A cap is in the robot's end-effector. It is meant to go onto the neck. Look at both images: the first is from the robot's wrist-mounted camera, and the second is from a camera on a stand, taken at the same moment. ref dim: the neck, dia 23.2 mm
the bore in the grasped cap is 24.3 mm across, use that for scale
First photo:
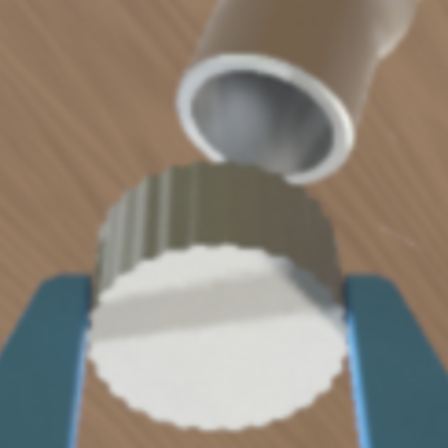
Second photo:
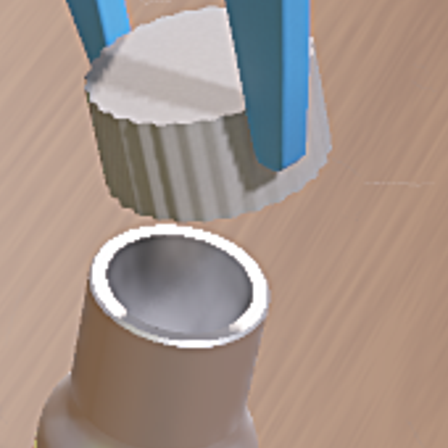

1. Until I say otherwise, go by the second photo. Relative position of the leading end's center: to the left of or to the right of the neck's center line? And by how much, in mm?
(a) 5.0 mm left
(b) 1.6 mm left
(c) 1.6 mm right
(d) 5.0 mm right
c
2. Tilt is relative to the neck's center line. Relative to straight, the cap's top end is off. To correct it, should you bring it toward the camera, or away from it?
toward
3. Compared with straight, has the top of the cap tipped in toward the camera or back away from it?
It has tipped 5 degrees back away from the camera.
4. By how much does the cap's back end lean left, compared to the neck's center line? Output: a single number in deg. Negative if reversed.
19
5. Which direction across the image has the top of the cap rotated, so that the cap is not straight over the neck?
Left
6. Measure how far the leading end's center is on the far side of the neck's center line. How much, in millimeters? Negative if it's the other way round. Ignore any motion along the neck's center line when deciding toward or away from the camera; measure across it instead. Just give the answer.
1.5
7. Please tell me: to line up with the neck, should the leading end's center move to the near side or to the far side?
near side
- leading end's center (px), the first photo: (217, 254)
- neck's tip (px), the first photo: (261, 124)
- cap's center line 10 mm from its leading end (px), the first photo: (217, 316)
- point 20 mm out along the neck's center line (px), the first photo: (215, 246)
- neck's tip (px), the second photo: (179, 282)
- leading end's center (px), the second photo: (217, 159)
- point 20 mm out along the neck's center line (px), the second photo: (204, 161)
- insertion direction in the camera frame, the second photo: [-0.08, 0.75, 0.65]
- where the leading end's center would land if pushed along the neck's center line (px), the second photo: (193, 277)
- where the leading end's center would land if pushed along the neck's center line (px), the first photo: (261, 136)
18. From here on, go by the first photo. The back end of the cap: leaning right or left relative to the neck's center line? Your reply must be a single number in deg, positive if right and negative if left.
14
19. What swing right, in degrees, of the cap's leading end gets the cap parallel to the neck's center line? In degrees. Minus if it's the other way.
14
